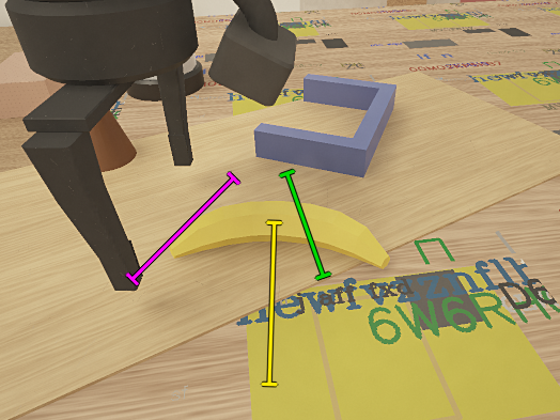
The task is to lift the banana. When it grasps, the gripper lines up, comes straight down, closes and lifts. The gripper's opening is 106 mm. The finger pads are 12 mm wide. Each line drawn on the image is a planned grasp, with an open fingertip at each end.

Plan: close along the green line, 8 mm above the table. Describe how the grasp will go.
It's held firmly, and lifts cleanly.
